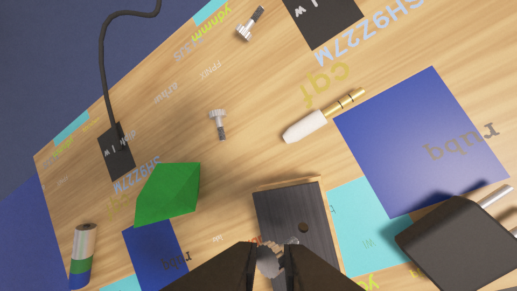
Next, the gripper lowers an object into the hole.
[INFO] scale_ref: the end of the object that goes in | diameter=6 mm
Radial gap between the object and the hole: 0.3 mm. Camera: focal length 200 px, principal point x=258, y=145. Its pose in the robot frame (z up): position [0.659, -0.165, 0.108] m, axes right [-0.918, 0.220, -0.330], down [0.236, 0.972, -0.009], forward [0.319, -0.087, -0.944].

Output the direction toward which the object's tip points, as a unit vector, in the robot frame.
[-0.35, 0.10, -0.93]
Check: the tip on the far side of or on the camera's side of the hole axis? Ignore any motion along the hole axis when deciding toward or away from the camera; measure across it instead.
far side
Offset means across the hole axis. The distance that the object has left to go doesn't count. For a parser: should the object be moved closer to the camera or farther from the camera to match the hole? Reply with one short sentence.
It should be moved closer to the camera.
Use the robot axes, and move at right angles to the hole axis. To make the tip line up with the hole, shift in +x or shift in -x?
-x
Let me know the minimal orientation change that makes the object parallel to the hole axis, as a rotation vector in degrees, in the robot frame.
[-6, -20, 0]
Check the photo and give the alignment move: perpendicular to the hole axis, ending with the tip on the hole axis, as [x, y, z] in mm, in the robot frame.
[-2.9, -1.2, 0.0]
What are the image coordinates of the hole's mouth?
x=303, y=227
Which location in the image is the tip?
x=294, y=242
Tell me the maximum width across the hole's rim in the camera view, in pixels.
12 px
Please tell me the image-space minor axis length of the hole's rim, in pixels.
10 px
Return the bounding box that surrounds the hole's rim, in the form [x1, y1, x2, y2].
[297, 222, 308, 233]
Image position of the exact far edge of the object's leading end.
x=293, y=246
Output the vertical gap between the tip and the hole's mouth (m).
0.0169 m
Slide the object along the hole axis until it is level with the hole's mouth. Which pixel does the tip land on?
x=298, y=230
